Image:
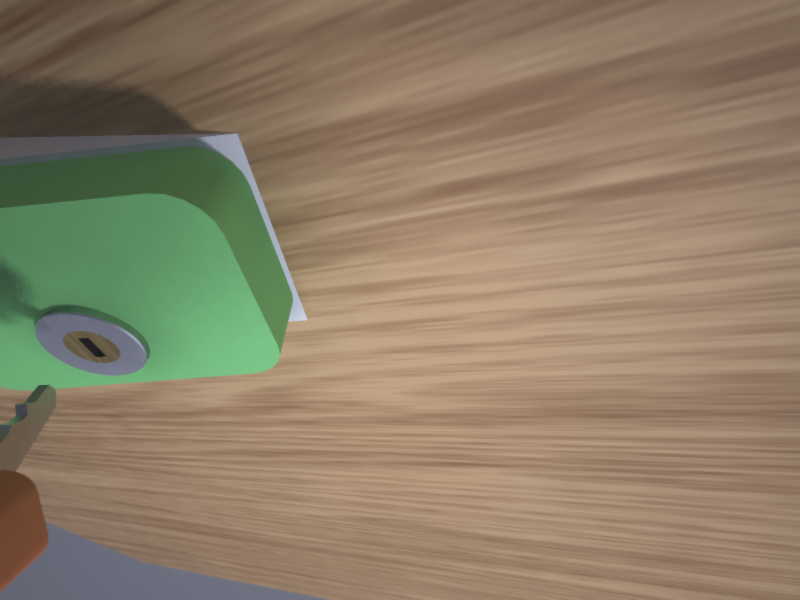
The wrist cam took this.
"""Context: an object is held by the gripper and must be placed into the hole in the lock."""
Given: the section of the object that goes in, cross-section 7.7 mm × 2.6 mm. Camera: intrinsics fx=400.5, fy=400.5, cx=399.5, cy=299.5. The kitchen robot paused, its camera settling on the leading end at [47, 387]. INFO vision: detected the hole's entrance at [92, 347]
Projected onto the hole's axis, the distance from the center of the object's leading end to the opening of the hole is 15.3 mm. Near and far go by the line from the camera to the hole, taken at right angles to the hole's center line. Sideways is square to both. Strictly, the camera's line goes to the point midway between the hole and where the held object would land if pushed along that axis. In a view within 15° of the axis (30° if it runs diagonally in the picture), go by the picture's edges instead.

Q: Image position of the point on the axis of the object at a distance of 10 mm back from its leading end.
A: [21, 426]

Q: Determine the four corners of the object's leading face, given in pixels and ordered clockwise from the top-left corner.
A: [38, 385], [49, 384], [55, 389], [45, 390]

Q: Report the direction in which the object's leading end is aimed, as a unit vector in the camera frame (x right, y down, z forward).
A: [-0.03, -0.72, 0.69]

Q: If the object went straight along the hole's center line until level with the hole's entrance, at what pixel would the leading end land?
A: [82, 338]

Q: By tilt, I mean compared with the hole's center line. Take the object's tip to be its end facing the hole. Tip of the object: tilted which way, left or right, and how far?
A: 2° to the left

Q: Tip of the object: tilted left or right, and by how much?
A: Left by 2°

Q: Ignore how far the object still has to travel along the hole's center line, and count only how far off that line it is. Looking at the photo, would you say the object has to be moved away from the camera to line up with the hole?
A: Yes

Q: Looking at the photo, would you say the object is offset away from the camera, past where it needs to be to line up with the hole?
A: No

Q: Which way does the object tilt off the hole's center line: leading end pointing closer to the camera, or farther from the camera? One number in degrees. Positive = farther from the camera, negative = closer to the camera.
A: -1

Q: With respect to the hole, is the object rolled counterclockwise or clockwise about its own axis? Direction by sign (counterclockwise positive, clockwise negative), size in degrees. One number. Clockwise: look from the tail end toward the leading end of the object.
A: -3
